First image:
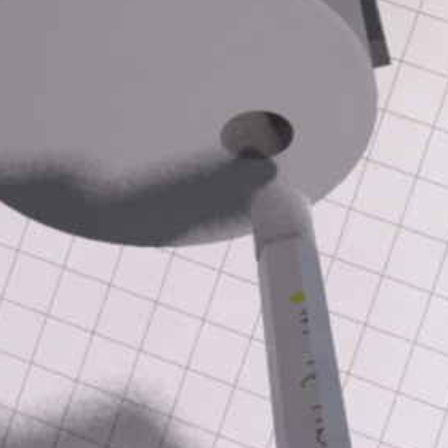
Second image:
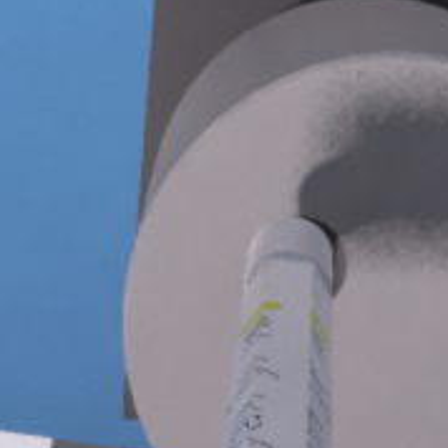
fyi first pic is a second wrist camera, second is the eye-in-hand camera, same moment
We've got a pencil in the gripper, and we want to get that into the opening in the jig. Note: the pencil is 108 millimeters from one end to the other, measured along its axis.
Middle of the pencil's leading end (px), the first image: [279, 203]
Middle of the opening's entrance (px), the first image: [257, 135]
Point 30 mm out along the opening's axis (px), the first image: [269, 301]
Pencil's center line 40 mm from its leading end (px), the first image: [313, 445]
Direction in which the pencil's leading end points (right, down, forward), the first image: [-0.16, -0.68, 0.72]
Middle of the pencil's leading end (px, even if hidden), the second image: [291, 253]
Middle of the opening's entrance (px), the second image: [298, 264]
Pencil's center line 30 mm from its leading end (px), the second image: [280, 396]
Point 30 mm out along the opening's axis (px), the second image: [308, 373]
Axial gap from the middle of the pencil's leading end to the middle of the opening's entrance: 10 mm
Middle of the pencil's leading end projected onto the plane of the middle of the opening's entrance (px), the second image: [288, 223]
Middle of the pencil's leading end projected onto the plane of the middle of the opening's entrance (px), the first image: [275, 152]

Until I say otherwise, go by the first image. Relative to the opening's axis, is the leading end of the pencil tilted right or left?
Left

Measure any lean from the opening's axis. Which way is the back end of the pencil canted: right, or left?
It's canted right.

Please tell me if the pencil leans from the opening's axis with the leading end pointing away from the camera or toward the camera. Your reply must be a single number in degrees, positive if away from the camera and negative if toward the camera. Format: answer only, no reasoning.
6

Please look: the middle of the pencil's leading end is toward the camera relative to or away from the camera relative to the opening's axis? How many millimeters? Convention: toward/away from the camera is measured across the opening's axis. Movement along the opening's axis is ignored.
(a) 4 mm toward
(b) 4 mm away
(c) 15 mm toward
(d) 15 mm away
b

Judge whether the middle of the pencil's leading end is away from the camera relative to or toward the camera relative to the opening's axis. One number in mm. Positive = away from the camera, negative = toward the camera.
4

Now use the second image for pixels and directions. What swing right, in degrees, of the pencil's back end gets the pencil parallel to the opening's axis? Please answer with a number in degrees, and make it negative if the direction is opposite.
4

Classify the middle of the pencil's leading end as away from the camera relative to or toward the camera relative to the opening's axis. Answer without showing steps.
Toward

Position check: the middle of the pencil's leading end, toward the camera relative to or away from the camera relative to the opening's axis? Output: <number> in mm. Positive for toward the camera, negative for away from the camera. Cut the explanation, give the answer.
5
